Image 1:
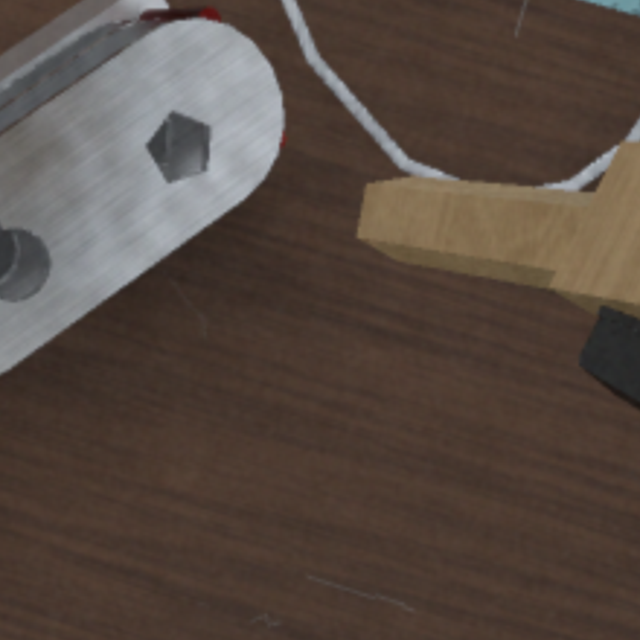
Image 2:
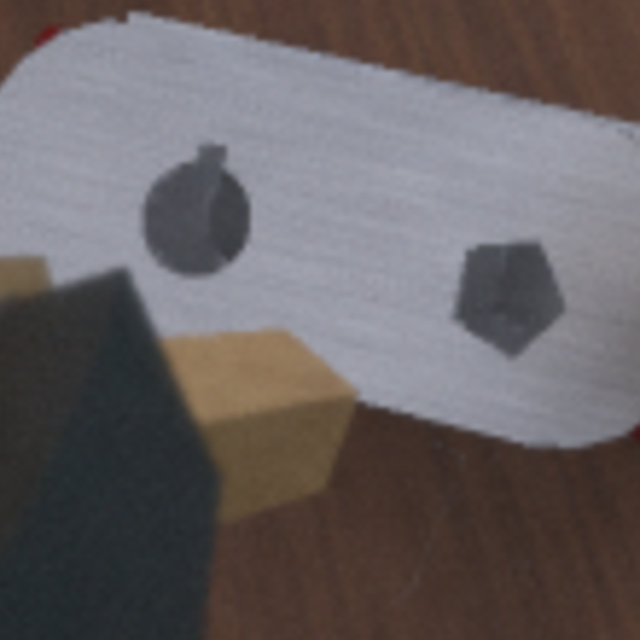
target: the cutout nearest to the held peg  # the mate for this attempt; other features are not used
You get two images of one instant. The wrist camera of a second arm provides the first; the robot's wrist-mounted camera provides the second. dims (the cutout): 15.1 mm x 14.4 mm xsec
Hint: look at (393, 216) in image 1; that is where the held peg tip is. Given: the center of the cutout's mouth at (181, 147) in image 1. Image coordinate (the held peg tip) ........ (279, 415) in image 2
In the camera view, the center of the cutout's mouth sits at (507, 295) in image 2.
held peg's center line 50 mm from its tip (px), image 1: (576, 241)
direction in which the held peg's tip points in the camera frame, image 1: [-0.36, -0.16, 0.92]
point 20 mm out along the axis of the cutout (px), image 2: (468, 302)
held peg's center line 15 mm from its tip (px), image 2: (219, 427)
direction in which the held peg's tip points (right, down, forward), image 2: [0.15, 0.19, 0.97]
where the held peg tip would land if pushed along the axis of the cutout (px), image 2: (493, 352)
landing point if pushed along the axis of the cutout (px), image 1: (197, 177)
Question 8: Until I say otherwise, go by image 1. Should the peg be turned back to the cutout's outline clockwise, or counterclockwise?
clockwise
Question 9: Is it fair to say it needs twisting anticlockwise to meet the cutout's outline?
No
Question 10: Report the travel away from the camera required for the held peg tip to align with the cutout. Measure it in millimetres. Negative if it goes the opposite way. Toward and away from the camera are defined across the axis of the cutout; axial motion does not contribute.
-4.9
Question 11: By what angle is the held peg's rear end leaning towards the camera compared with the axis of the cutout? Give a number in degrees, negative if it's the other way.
+1
